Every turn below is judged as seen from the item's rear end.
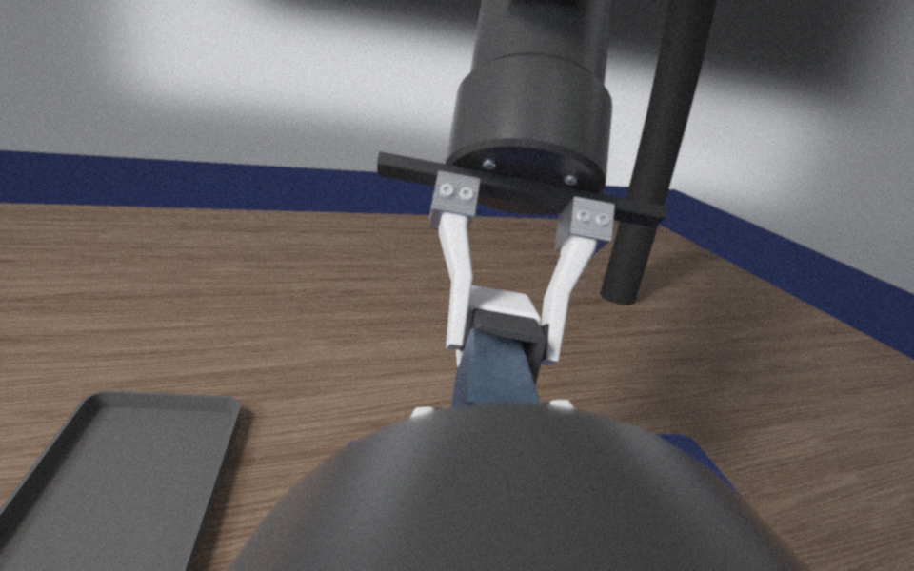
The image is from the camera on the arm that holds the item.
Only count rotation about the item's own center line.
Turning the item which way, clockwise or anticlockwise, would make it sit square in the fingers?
anticlockwise
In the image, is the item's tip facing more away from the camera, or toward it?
away
